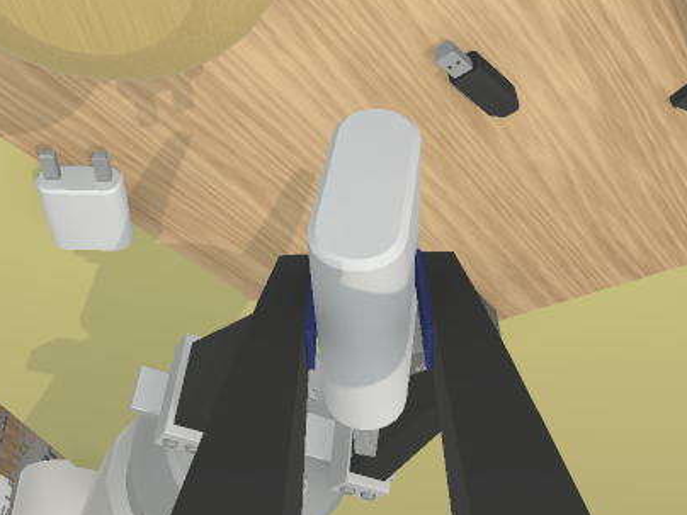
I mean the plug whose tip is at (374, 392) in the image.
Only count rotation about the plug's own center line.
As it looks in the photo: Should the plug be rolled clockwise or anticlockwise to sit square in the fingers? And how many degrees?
Anticlockwise, 10°

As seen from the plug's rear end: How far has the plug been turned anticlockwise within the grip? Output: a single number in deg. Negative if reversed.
-10

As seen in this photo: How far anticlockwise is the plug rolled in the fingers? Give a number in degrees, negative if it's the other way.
-10

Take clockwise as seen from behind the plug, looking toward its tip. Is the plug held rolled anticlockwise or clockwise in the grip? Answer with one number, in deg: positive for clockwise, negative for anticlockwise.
10
